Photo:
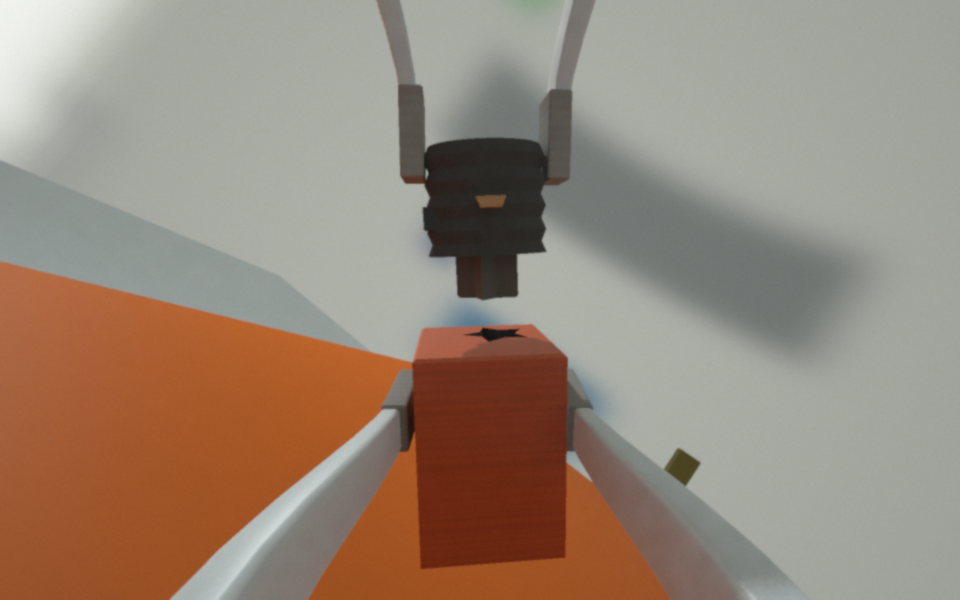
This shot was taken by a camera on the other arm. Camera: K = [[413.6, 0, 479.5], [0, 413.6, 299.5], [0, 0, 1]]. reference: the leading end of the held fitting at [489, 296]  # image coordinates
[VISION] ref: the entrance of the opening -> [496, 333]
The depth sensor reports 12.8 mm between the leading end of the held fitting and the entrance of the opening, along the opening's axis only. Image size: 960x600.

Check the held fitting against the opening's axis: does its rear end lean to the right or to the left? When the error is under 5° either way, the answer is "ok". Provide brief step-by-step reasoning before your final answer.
Tip at [489, 296]
30 mm back along its center line: [485, 201]
If it were straight, that would be at [488, 201]
The difference has a component of 2.2 px to the left
At about 3.19 px/mm, that's 2.2 / 3.19 = 0.7 mm
Its rear end leans asin(0.7 / 30) = 1° that way, so its tip points to the right
Final answer: ok
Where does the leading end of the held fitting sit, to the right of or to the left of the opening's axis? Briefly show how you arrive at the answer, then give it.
Tip at [489, 296], opening at [496, 333]
Gap along the axis ≈ 12.8 mm
Pushed straight in, it lands at [490, 334]
Its miss has a component of 6.2 px to the left
Scale that way ≈ 3.04 px/mm
Offset = 6.2 / 3.04 = 2.0 mm
Final answer: Left
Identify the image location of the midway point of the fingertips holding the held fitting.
[484, 181]
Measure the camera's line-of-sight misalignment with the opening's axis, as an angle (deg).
77°
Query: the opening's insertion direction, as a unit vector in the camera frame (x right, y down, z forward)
[0.02, 0.99, 0.14]
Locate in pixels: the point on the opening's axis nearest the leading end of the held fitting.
[495, 295]
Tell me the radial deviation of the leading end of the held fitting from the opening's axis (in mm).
2.6 mm
